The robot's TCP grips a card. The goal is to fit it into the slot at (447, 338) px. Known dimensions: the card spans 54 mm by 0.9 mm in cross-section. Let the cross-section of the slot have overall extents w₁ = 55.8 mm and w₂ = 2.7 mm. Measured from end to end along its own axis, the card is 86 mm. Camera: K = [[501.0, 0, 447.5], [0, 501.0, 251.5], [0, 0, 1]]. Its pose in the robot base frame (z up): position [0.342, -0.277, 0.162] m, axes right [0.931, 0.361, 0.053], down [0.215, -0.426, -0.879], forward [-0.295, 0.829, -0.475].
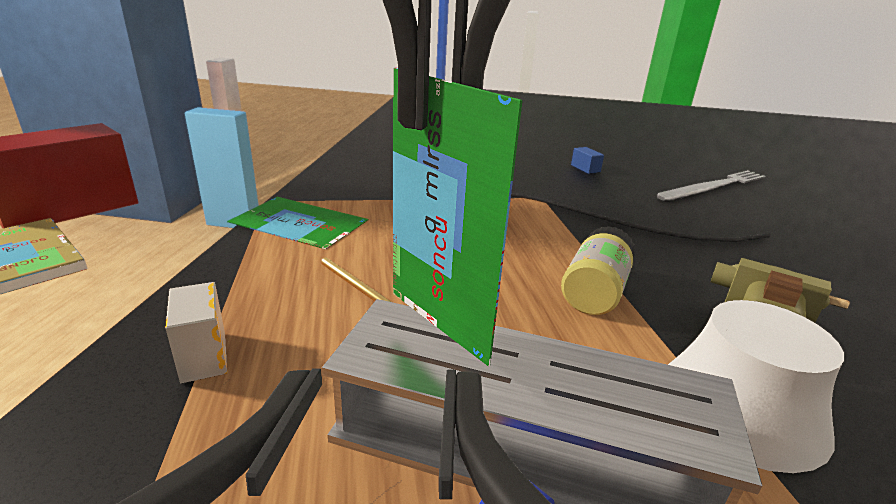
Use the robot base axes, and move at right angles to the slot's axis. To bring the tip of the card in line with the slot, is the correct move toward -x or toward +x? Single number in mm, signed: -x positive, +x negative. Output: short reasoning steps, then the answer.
Move to the right ≈ 4.4 mm, along [0.94, 0.34, 0.00]
Move further from the camera ≈ 8.7 mm, along [-0.34, 0.94, 0.00]
x: 4.4 × 0.94 + 8.7 × -0.34 = 1.2 mm
So: -1.2
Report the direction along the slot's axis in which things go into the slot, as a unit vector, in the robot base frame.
[0.00, 0.00, -1.00]
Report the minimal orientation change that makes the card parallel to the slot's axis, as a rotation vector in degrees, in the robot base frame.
[0, 0, 0]
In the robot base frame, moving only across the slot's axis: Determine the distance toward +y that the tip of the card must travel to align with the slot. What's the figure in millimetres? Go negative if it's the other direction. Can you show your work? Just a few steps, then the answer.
Move to the right ≈ 4.4 mm, along [0.94, 0.34, 0.00]
Move further from the camera ≈ 8.7 mm, along [-0.34, 0.94, 0.00]
y: 4.4 × 0.34 + 8.7 × 0.94 = 9.7 mm
So: 9.7
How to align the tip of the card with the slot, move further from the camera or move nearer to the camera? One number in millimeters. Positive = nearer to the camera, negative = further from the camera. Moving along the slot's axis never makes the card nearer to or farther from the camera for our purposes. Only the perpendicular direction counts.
-8.7
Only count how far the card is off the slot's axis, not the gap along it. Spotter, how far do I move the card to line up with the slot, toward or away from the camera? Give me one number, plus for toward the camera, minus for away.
-8.7 mm
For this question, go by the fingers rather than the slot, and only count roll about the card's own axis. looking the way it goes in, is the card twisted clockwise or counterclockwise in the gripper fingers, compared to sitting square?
clockwise
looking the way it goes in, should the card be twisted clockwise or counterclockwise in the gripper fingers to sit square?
counterclockwise
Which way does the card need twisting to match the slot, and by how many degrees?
Counterclockwise, 32°
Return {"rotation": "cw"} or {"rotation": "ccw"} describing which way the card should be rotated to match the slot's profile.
{"rotation": "ccw"}
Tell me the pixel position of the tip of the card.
(437, 326)
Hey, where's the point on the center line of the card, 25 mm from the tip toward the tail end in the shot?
(440, 267)
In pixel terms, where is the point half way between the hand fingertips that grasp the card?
(437, 130)
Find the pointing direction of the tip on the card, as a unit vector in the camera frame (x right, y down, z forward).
[-0.05, 0.88, 0.47]
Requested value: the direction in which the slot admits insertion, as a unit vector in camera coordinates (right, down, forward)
[-0.05, 0.88, 0.47]
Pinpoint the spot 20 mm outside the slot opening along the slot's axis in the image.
(450, 295)
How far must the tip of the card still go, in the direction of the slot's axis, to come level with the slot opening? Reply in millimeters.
12.0 mm
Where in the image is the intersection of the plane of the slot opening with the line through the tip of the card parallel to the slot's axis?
(435, 352)
